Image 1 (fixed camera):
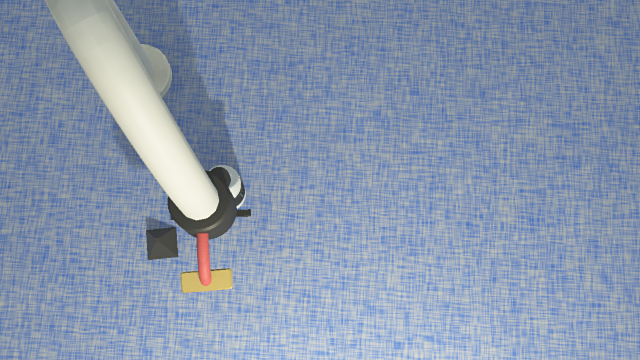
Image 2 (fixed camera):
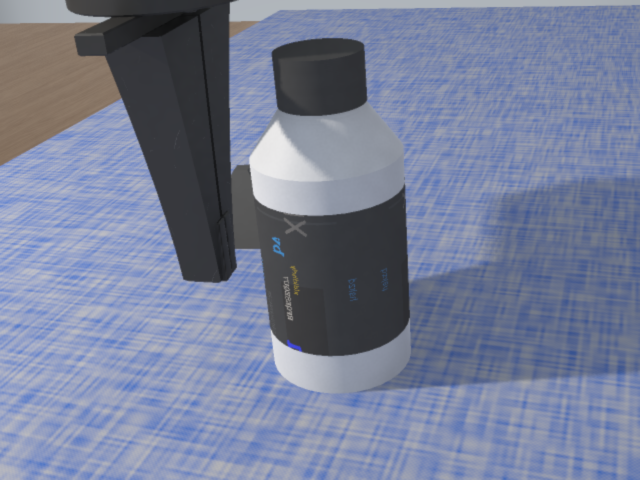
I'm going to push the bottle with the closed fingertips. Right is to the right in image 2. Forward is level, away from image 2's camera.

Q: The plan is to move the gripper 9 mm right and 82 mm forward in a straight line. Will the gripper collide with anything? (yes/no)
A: yes
